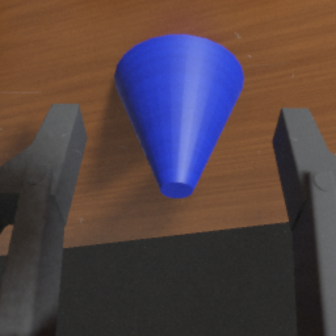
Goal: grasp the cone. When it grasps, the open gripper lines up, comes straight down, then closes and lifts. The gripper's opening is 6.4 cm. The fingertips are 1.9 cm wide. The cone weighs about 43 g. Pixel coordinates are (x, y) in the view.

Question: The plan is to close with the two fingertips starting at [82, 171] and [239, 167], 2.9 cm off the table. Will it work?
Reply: No.
